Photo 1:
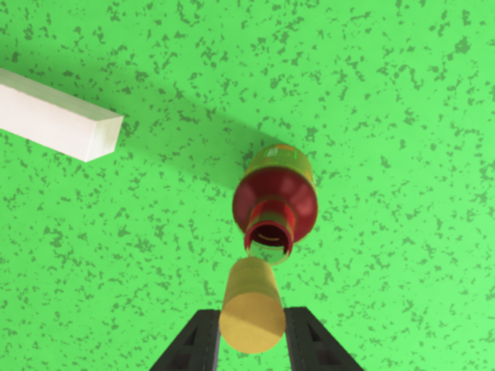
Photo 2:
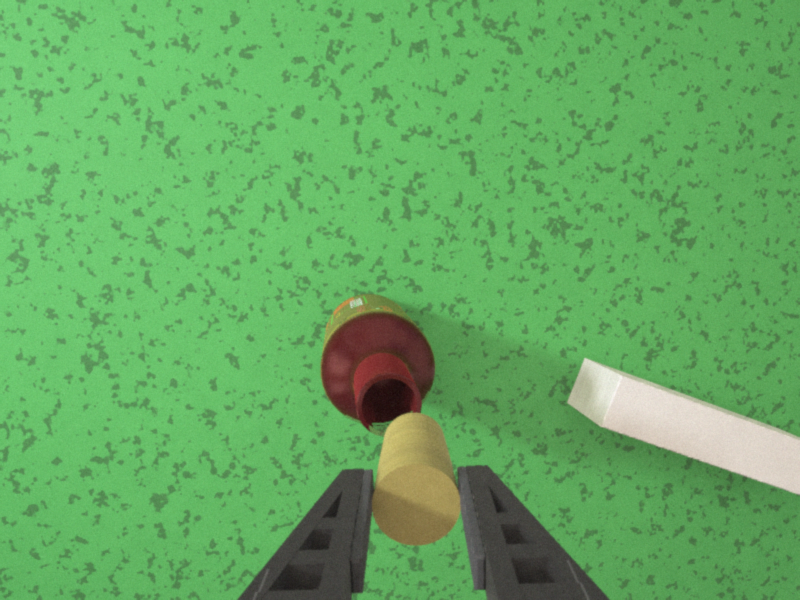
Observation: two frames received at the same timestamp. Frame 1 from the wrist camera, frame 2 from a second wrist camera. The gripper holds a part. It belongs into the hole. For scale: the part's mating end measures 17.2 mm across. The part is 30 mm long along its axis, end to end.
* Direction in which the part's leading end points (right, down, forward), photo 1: [0.00, -0.18, 0.98]
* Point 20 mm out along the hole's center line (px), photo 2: [395, 427]
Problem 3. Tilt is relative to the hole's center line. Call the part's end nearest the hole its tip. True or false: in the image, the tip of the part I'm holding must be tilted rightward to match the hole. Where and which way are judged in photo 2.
False
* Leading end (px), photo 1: [251, 278]
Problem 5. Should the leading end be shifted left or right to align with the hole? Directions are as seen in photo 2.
Left
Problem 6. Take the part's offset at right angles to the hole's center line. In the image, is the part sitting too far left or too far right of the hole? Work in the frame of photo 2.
Right
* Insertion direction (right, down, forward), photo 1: [0.12, -0.25, 0.96]
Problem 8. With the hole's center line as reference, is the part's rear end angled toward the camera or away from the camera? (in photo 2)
Away
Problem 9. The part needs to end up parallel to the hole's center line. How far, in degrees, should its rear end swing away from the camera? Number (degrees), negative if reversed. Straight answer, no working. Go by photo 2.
-2
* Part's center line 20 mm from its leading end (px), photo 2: [415, 480]
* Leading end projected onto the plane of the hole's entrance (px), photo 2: [401, 405]
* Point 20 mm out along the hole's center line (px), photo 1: [264, 264]
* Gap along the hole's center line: 31 mm
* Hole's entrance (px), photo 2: [389, 405]
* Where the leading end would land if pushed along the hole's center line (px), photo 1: [259, 243]
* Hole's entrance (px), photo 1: [268, 244]
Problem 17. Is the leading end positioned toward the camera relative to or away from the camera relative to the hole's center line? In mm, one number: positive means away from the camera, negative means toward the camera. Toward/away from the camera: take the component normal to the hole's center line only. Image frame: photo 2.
1
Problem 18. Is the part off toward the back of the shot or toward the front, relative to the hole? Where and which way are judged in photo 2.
Toward the back
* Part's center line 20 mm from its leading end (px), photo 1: [251, 305]
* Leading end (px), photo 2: [414, 441]
